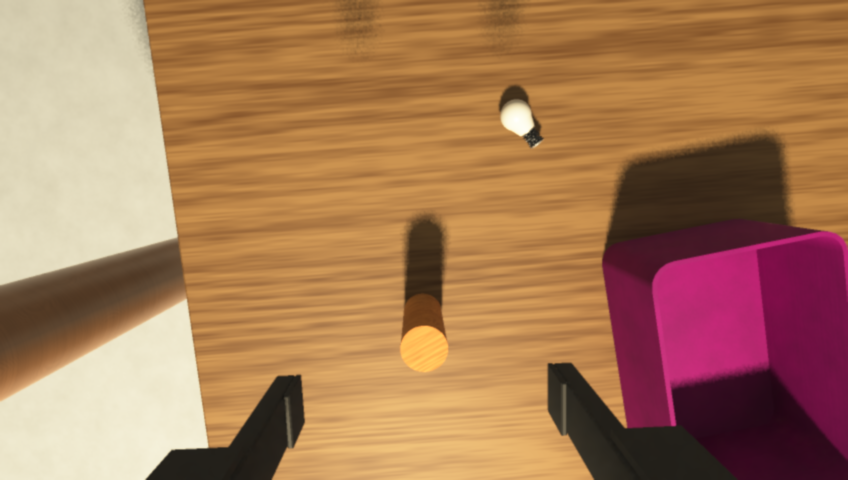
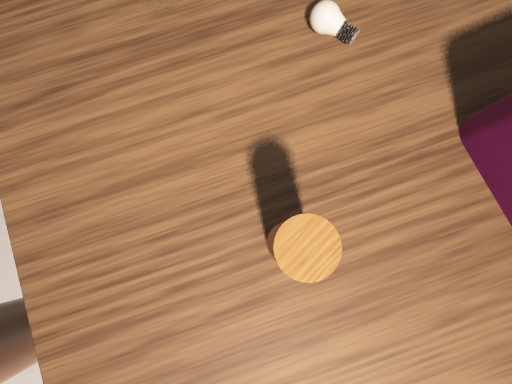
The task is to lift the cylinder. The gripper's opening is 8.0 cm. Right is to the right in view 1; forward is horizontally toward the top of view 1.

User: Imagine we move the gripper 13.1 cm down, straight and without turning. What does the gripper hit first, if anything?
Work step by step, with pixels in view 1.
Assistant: Path of the gripper's tip: (425, 392) to (421, 294)
Height above the table: 21.0 cm to 7.9 cm
Nothing is in the way.
Answer: Nothing

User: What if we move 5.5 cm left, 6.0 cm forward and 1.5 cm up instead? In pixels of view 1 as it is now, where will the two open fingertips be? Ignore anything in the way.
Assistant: (85, 219) and (372, 207)

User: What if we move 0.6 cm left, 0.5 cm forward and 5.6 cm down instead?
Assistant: (318, 329) and (500, 321)
